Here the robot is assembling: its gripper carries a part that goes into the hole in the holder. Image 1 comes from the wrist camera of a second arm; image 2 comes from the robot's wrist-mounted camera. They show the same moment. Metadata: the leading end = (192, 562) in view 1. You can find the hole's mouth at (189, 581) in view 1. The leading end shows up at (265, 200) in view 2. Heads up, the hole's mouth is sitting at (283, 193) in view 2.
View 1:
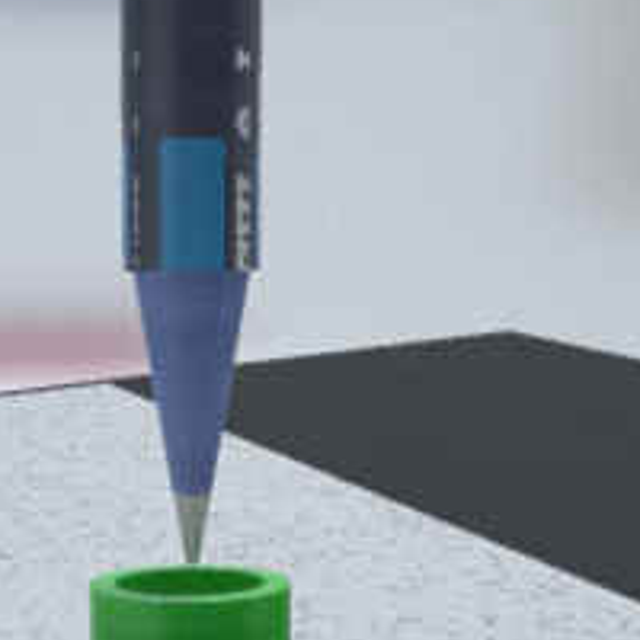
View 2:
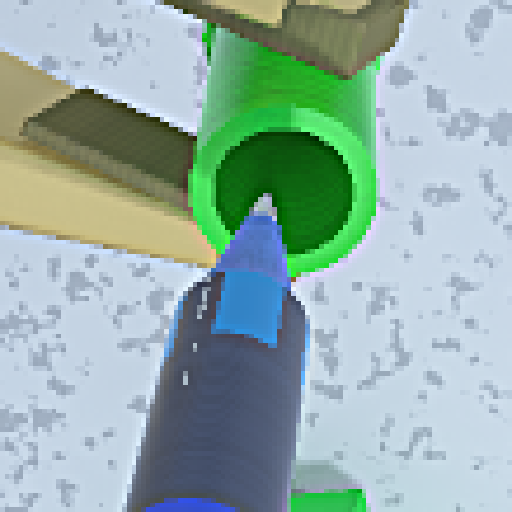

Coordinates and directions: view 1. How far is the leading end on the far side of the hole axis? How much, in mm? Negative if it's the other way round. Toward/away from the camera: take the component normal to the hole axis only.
-1.8
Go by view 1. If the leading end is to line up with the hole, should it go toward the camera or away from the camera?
away
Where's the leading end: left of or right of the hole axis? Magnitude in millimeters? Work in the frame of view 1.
right, 0.3 mm
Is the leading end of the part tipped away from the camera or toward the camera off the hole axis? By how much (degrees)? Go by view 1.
away, 3°
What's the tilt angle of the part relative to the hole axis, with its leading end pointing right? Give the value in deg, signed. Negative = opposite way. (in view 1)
0
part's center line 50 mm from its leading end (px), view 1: (190, 36)
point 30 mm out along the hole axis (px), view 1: (186, 280)
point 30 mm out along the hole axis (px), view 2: (273, 330)
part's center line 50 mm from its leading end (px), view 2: (217, 455)
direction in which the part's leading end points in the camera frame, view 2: [0.11, -0.50, 0.86]
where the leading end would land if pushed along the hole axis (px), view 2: (266, 191)
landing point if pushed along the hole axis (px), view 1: (192, 585)
